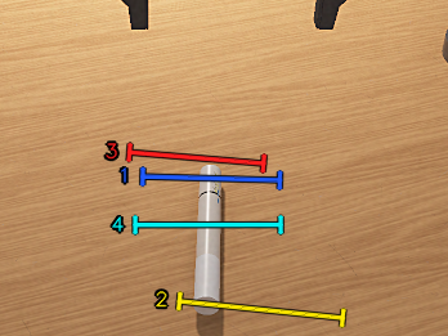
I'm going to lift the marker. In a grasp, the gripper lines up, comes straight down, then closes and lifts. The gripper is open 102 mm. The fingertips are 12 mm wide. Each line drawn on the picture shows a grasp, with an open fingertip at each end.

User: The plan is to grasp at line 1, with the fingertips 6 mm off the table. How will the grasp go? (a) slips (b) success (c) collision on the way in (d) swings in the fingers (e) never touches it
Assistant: b
